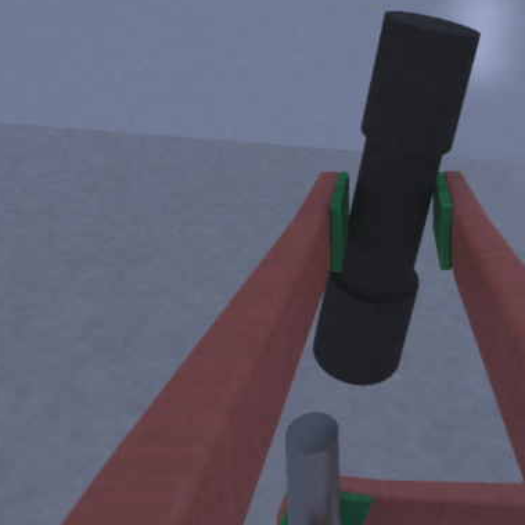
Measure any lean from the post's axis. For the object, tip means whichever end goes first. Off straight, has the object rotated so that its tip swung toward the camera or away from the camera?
Away from the camera

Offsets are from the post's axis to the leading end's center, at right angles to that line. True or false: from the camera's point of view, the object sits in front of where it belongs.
False

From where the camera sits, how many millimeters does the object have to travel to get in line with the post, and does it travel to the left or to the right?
11.4 mm, to the left

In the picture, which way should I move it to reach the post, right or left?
left

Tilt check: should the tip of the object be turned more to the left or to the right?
right

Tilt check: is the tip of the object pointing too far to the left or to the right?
left

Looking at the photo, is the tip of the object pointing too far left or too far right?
It's pointing too far left.
